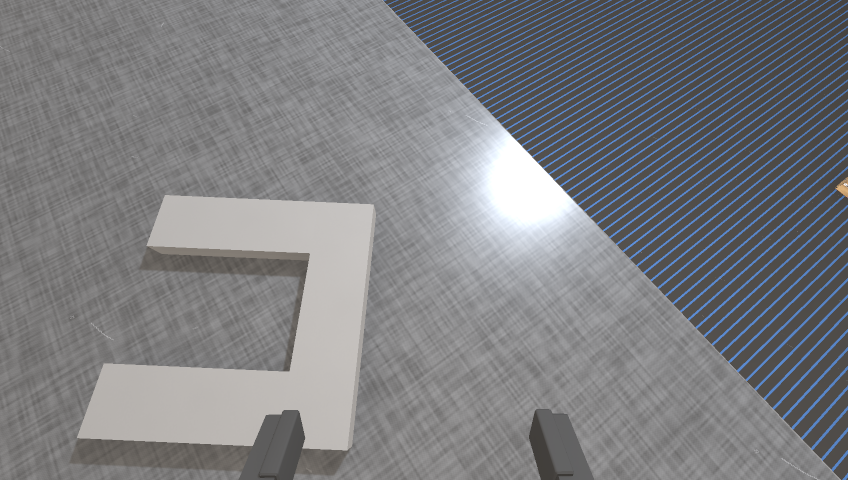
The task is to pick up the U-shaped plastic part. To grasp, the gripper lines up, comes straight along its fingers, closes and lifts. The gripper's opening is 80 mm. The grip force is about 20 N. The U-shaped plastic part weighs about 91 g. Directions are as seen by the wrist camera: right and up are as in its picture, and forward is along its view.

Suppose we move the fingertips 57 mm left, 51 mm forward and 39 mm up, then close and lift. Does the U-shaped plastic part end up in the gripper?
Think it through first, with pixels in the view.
Open fingertips: (222, 291) and (385, 292)
Their height above the table: 11 mm
Way in: clear.
The fingers overlap it by 10 mm from their tips.
Width at the pads: 29 mm
Once gripped, the pads press on it head-on.
Weight: about 91 g
Center of mass: (266, 309)
The pads can hold that.
Answer: Yes

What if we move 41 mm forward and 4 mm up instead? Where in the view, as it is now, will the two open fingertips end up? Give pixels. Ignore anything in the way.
(332, 370) and (505, 370)

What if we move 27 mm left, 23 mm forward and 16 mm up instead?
(256, 356) and (449, 356)
